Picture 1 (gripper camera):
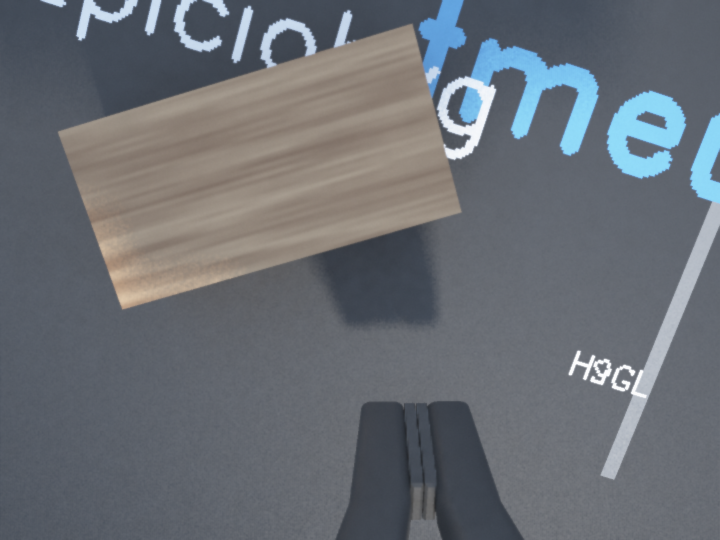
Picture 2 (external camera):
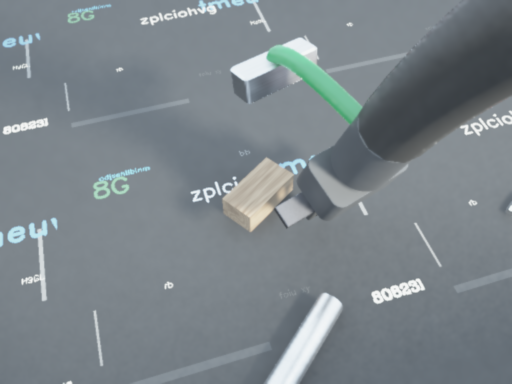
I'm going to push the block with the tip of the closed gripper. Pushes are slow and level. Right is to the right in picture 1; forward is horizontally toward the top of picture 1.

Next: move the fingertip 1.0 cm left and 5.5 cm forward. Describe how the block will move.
It slides, and turns counterclockwise by about 30° (seen from above).

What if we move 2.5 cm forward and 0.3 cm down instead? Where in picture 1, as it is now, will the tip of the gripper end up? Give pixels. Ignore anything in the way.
[415, 297]

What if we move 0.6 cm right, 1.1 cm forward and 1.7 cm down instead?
[436, 341]

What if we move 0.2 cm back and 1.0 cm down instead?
[410, 409]
